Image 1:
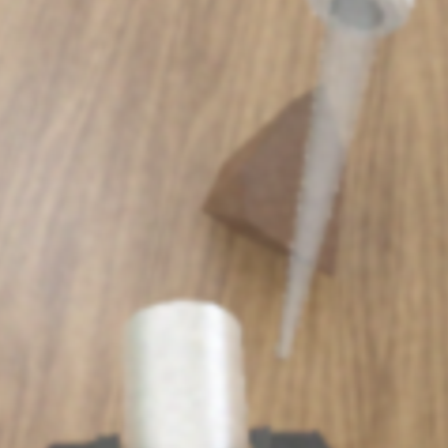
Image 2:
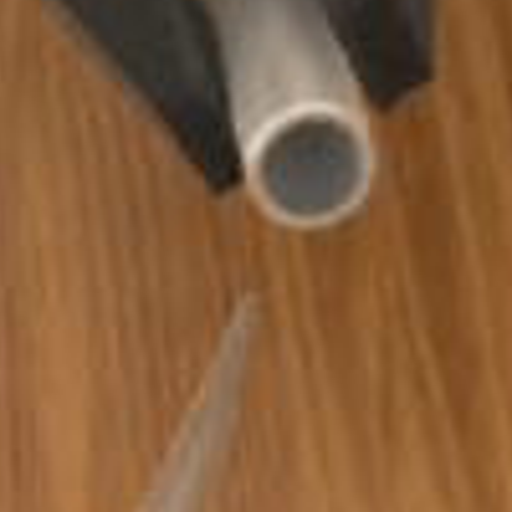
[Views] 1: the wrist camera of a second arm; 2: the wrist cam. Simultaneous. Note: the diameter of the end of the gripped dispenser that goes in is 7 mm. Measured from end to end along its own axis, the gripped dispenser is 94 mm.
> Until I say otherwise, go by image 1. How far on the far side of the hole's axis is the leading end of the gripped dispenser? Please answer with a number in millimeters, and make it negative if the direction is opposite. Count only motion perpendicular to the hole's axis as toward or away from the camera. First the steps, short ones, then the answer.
Image 1: tip at (281, 360), hole at (181, 329)
Image 2: tip at (253, 298), hole at (312, 169)
Let g be the gap along the axis, d the offset away from image 1's camera, and s the offset to the right in image 1
s ≈ 10.6 mm
In image 1 it looks -3.8 mm out along the axis: 0.88 g - 0.47 d + 0.02 s = -3.8
In image 2 it looks 9.7 mm out along the axis: 0.48 g + 0.86 d + 0.16 s = 9.7
Solving: g = 0.3 mm, d = 9.1 mm
So: 9.1
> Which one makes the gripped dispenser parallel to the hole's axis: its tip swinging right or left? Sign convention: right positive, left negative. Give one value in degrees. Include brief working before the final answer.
Tip at (281, 360)
30 mm back along its center line: (333, 119)
If it were straight, that would be at (264, 132)
The difference has a component of 68.1 px right
At about 8.51 px/mm, that's 68.1 / 8.51 = 8.0 mm
Its rear end leans asin(8.0 / 30) = 15° that way, so its tip points left
So: 15
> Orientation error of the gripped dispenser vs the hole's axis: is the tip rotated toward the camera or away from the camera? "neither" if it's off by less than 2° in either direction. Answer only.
Away
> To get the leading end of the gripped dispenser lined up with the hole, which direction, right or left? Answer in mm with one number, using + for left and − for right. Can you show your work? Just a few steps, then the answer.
Tip at (281, 360), hole at (181, 329)
Gap along the axis ≈ 0.4 mm
Pushed straight in, it lands at (282, 363)
Its miss has a component of 98.4 px right
Scale that way ≈ 9.32 px/mm
Offset = 98.4 / 9.32 = 10.6 mm
So: 10.6
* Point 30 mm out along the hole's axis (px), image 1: (169, 89)
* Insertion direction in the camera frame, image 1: [0.08, 0.94, -0.33]
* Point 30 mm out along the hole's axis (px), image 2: (359, 349)
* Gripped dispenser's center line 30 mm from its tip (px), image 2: (187, 483)
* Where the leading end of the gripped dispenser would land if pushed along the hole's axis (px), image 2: (252, 296)
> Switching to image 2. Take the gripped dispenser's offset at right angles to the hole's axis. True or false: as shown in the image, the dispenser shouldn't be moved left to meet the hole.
True
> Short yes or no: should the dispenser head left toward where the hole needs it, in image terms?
No
